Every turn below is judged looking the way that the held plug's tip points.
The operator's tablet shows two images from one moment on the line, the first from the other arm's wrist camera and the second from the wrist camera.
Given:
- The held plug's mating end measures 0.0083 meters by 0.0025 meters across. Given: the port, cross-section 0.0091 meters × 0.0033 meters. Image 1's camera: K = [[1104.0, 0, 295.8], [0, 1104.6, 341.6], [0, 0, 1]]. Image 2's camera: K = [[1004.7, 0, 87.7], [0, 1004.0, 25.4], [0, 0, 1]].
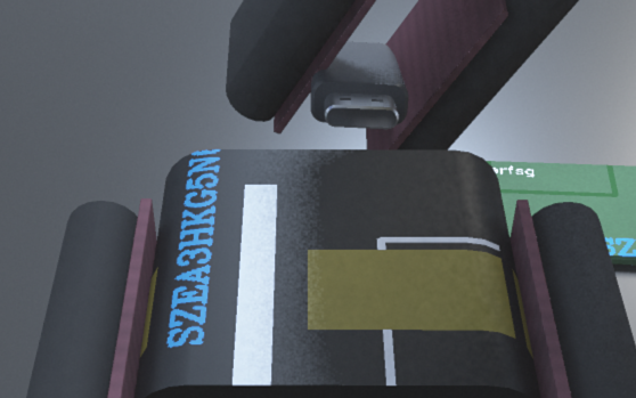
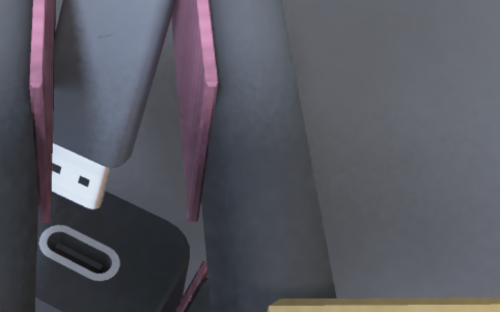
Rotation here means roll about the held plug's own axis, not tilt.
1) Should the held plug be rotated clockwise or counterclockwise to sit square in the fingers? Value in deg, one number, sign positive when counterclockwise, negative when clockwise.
25
